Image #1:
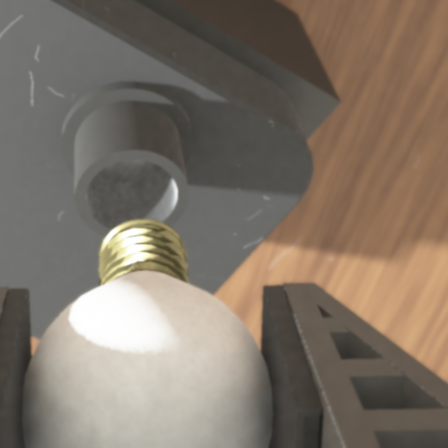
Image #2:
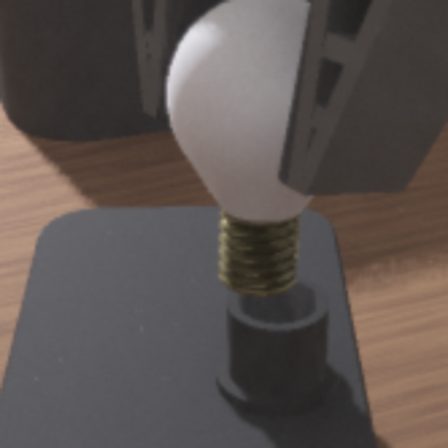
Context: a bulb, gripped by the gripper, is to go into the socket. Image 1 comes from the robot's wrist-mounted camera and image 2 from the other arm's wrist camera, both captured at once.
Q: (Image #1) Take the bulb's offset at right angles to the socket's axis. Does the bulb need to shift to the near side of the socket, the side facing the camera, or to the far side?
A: near
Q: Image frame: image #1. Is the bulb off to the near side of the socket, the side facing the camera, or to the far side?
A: far
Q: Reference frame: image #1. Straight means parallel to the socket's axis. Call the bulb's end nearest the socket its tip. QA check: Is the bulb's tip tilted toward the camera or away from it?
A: The tip is tilted 5° away from the camera.
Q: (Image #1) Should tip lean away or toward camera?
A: toward
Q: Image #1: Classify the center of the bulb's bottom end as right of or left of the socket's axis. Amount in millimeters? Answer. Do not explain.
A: 0.8 mm right
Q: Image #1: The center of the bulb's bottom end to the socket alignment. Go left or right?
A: left
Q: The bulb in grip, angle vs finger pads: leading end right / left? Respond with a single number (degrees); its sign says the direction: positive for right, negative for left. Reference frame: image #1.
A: 0
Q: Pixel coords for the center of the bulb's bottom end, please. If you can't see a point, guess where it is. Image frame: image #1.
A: (143, 252)
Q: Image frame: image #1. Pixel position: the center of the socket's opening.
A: (132, 197)
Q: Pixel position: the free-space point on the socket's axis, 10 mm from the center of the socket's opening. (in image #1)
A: (136, 243)
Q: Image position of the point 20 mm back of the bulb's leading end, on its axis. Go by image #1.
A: (146, 354)
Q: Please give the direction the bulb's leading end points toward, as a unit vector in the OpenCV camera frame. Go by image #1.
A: [-0.04, -0.43, 0.90]
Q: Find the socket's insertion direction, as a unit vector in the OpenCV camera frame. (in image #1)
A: [-0.08, -0.50, 0.86]
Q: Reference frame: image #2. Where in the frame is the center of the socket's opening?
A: (278, 300)
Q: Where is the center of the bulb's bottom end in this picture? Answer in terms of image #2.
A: (257, 279)
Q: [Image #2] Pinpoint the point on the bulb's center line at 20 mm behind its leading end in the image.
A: (263, 152)
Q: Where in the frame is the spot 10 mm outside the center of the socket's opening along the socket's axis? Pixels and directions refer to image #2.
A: (278, 244)
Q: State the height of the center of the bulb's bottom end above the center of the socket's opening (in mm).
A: 6.2
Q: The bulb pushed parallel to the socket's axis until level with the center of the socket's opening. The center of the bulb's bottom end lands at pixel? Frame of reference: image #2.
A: (257, 314)
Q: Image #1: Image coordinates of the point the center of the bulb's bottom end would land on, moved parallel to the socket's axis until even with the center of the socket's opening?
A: (140, 223)
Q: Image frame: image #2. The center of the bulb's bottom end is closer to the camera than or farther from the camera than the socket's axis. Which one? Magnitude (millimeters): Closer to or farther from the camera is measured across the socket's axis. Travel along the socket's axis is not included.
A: 3.8 mm closer
